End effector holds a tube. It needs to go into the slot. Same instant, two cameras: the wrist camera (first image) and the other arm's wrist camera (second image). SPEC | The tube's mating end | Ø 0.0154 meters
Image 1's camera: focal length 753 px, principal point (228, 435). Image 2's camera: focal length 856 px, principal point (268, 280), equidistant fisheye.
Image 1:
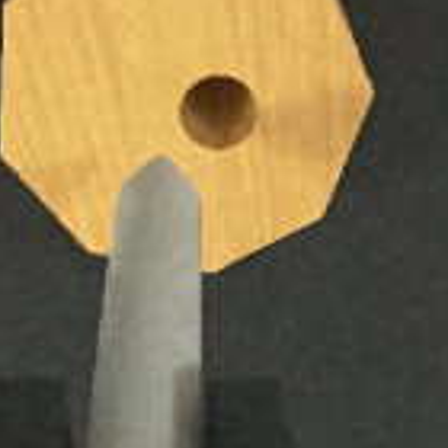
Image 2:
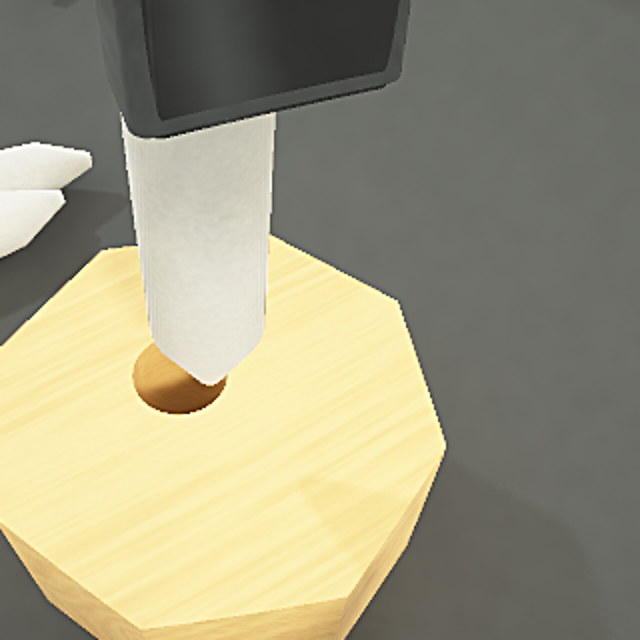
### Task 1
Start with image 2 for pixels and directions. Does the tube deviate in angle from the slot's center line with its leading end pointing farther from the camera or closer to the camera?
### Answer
Farther

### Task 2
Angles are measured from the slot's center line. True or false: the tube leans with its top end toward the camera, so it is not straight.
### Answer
True

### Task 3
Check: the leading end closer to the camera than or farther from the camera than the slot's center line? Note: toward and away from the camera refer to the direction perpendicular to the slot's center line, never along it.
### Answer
Closer

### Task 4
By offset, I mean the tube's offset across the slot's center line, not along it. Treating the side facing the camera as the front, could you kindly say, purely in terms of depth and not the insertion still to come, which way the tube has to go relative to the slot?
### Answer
Toward the back

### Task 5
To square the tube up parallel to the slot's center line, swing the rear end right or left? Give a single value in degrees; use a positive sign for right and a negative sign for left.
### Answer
-1
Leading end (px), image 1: (161, 163)
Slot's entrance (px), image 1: (218, 113)
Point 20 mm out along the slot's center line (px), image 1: (224, 168)
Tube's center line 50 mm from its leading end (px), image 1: (150, 346)
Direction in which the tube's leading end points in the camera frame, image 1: [-0.02, -0.78, 0.63]
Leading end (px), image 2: (209, 373)
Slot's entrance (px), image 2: (179, 373)
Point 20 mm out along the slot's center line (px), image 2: (170, 299)
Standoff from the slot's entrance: 15.8 mm
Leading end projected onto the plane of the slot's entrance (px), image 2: (214, 427)
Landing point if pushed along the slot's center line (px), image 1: (160, 121)

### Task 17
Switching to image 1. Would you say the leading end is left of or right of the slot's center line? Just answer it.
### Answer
Left

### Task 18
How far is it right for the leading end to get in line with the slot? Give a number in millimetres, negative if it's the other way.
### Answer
11.9
